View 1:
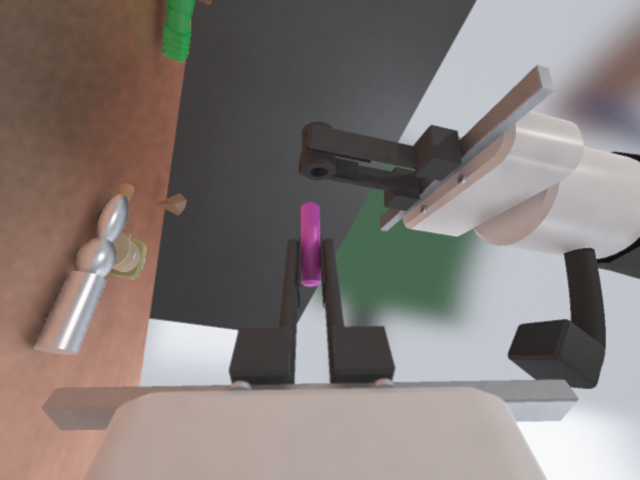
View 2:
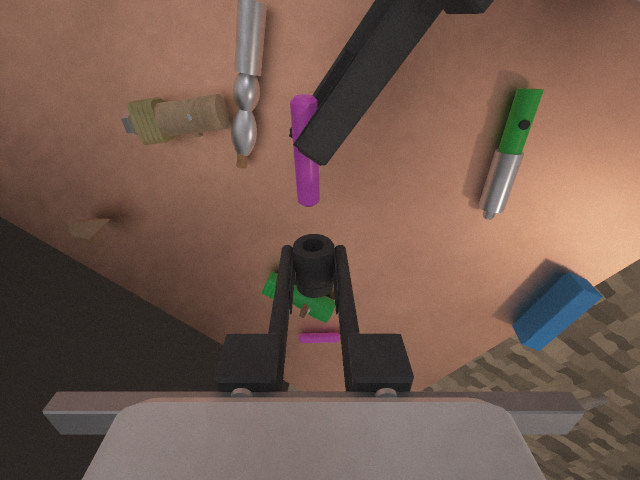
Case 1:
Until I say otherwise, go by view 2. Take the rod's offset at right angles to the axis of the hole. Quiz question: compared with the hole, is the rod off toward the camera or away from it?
Away from it
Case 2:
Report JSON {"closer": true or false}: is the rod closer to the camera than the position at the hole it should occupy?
{"closer": false}
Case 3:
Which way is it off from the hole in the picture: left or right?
Left
